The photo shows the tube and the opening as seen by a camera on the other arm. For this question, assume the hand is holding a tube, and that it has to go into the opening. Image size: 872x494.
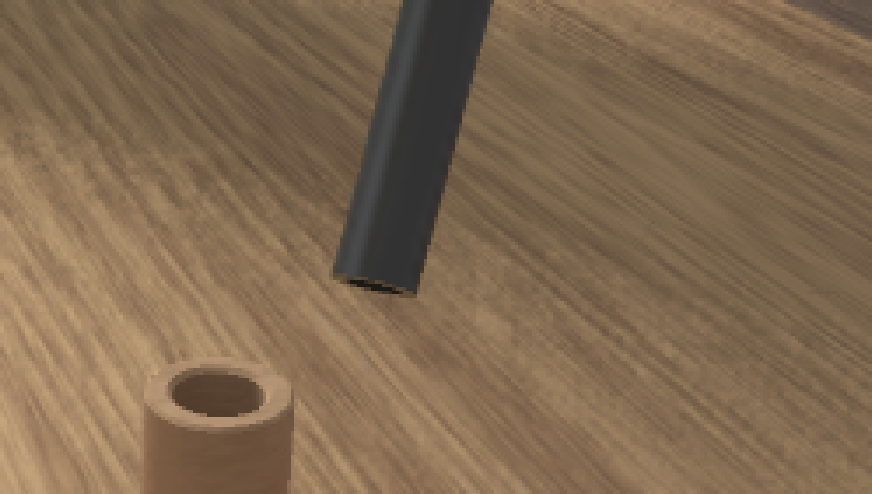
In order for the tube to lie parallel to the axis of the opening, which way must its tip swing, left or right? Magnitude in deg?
Right, 10.2°
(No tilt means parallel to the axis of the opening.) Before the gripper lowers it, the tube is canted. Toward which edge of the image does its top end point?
Right
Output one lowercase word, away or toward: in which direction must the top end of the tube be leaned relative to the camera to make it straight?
toward
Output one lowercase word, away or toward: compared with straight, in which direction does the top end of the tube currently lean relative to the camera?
away
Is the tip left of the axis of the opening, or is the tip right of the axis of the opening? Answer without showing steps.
Right
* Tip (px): [373, 286]
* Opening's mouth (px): [218, 390]
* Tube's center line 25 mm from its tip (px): [442, 20]
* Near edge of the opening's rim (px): [215, 414]
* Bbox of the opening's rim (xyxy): [171, 368, 266, 414]
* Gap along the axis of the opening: 12 mm
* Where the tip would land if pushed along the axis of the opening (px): [362, 398]
